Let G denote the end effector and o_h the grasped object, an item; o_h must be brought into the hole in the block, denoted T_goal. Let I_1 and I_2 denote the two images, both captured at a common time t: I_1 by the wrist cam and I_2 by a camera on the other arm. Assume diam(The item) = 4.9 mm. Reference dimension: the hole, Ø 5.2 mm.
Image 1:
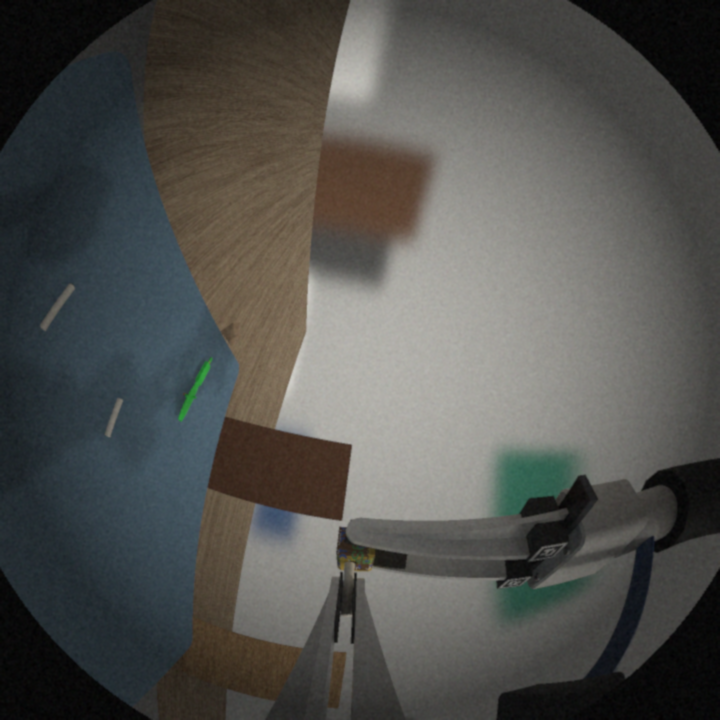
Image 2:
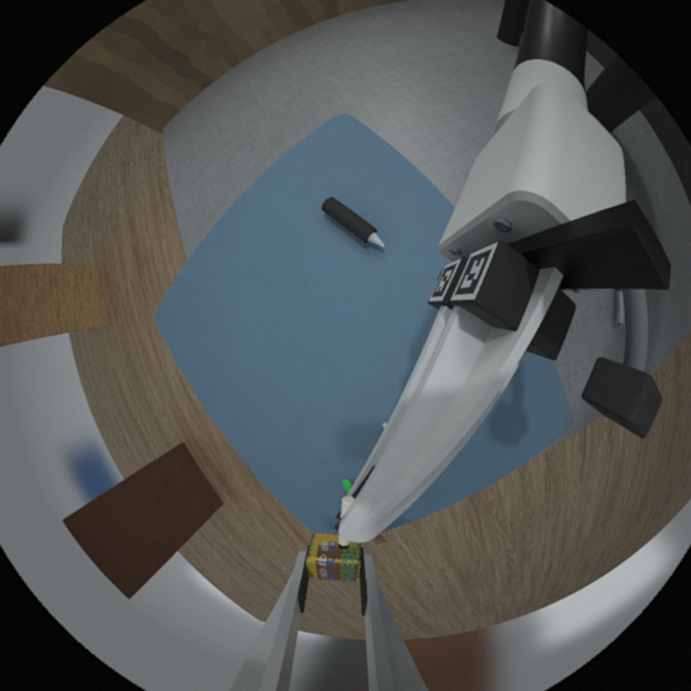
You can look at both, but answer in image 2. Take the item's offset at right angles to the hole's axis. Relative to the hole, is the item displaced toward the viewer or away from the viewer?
Away from the viewer
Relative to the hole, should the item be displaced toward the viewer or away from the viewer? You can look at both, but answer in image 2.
Toward the viewer
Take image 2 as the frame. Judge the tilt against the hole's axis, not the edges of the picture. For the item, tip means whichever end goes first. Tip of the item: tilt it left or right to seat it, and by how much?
Right by 3°
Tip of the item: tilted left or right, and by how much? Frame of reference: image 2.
Left by 3°
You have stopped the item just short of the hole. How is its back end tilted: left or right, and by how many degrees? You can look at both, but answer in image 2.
Right, 3°
